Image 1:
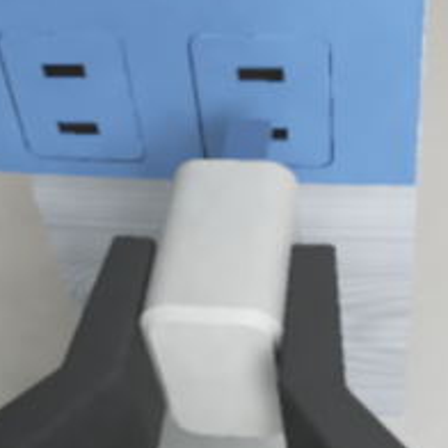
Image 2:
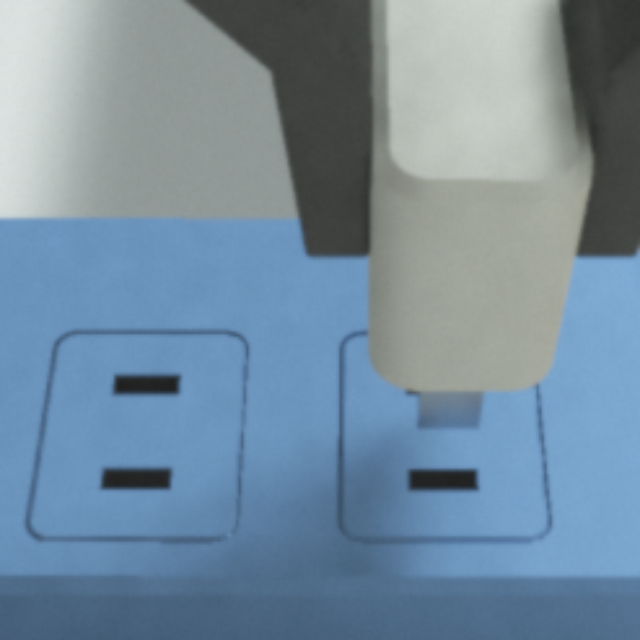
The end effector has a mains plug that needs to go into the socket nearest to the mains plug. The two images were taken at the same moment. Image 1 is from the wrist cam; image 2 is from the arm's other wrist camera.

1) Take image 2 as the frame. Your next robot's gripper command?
It's lined up and straight, so guide it straight in.
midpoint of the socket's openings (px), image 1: [263, 105]
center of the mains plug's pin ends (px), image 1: [254, 152]
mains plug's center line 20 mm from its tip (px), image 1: [239, 249]
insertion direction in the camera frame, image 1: [0.01, -0.60, 0.80]
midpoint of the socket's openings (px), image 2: [441, 431]
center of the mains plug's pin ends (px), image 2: [445, 374]
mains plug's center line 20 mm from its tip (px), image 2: [458, 247]
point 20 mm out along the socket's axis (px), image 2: [451, 319]
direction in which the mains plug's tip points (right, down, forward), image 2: [-0.01, 0.59, 0.81]
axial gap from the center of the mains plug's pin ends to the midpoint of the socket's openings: 11 mm
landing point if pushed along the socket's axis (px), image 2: [439, 433]
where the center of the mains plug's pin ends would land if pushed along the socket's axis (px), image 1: [262, 106]
